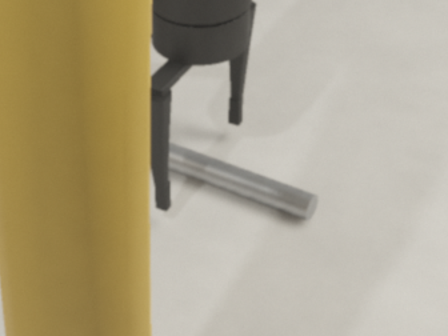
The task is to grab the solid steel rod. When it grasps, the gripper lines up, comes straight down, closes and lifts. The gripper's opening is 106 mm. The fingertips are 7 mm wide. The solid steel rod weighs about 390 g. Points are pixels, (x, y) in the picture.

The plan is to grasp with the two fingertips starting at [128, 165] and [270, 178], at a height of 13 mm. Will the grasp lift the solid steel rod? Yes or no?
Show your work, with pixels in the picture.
Way in: a finger hits the solid steel rod at [271, 178].
Answer: No
